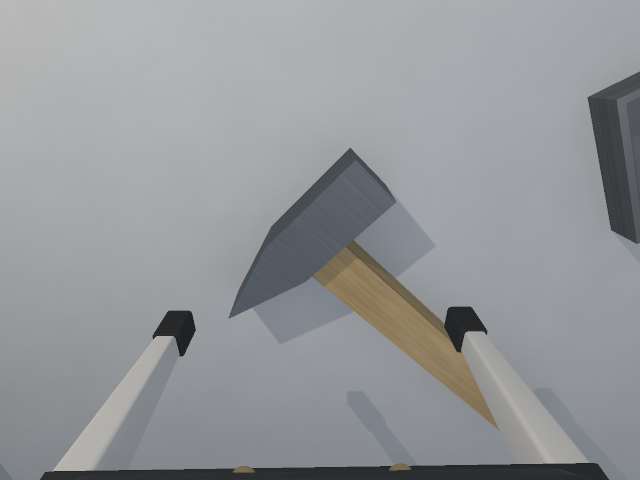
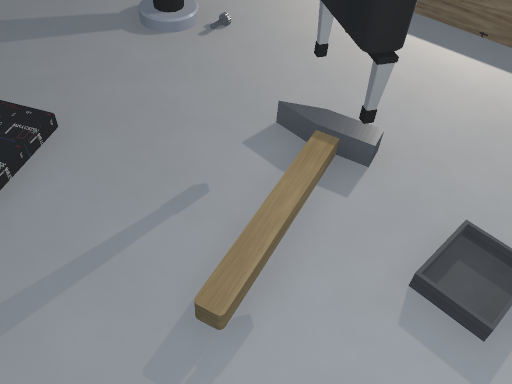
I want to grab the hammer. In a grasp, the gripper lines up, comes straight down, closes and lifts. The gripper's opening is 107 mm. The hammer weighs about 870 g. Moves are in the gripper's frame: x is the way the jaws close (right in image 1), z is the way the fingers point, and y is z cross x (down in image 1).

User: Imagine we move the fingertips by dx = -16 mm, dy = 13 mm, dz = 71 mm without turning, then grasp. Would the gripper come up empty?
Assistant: Yes.

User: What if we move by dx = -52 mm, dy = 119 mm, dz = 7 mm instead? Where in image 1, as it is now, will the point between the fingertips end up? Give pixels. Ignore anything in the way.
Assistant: [235, 471]

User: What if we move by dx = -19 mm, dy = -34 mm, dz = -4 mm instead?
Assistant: [267, 252]
